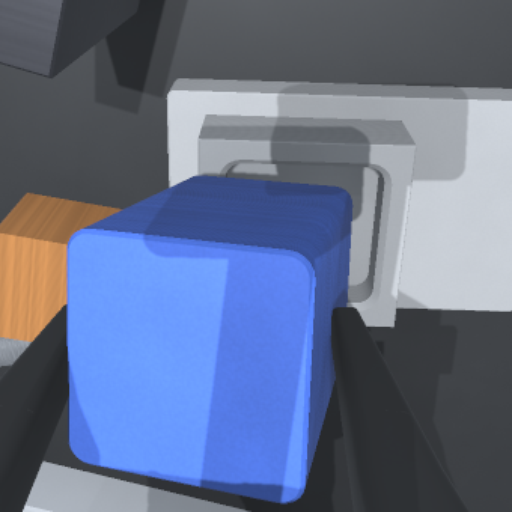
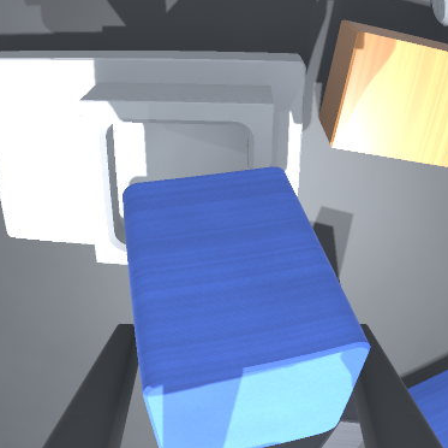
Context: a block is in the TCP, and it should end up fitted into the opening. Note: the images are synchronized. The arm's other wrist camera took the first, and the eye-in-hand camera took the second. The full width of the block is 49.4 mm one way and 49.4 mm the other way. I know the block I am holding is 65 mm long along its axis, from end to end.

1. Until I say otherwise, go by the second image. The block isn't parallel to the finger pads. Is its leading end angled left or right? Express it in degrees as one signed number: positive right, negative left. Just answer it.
-13
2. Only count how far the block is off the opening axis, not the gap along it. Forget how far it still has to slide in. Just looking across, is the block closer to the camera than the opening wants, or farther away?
farther away
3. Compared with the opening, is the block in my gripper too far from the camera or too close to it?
It's too far from the camera.
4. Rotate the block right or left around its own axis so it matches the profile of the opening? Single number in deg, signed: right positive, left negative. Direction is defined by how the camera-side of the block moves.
+1
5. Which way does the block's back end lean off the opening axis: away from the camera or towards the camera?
away
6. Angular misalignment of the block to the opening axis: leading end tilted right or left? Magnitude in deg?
16 deg left
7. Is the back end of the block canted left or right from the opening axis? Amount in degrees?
16 deg right
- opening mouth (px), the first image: (301, 239)
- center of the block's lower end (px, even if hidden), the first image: (263, 264)
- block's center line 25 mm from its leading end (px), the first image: (239, 294)
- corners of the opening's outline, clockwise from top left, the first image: (224, 165), (387, 170), (372, 306), (223, 302)
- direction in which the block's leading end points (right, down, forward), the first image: [0.24, -0.12, 0.96]
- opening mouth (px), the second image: (176, 192)
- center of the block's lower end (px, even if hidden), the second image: (206, 233)
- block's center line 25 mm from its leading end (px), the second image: (222, 293)
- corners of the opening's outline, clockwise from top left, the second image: (103, 123), (249, 127), (245, 252), (114, 247)
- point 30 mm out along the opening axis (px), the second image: (164, 236)
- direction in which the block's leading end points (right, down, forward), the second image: [-0.23, -0.51, 0.83]
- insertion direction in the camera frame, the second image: [0.00, -0.31, 0.95]
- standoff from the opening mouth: 21.6 mm
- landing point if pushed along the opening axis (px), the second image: (210, 201)
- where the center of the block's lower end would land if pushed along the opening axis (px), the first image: (264, 228)
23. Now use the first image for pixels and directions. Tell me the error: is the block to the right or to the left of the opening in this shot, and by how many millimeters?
To the left, 11.9 millimeters
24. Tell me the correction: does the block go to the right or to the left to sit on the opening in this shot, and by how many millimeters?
To the right, 11.9 millimeters
